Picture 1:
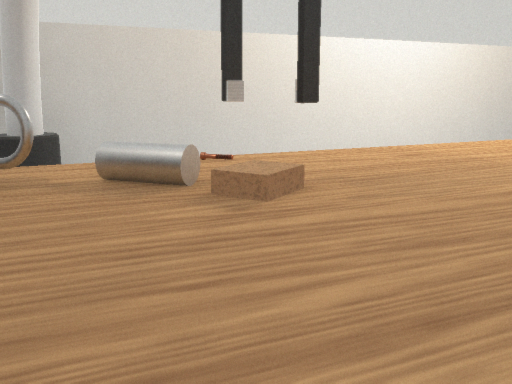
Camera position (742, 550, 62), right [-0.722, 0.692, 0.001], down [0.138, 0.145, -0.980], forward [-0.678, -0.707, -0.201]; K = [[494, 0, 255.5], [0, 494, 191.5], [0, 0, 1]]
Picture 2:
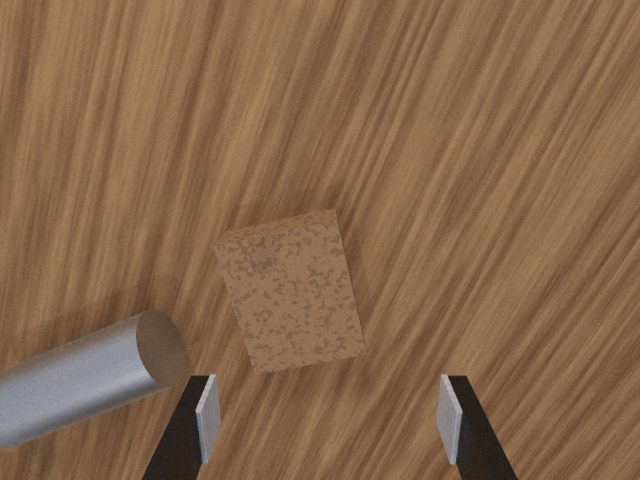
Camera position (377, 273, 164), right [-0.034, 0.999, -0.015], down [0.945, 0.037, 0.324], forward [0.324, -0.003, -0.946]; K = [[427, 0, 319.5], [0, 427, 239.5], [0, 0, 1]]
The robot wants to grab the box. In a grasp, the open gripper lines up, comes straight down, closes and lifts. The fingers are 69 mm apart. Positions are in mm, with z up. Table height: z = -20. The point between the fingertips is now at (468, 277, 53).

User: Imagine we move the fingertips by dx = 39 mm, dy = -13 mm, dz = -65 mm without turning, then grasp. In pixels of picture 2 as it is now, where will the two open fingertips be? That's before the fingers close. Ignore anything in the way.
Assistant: (226, 373) and (367, 373)

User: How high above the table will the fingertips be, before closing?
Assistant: 8 mm

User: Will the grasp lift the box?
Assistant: No
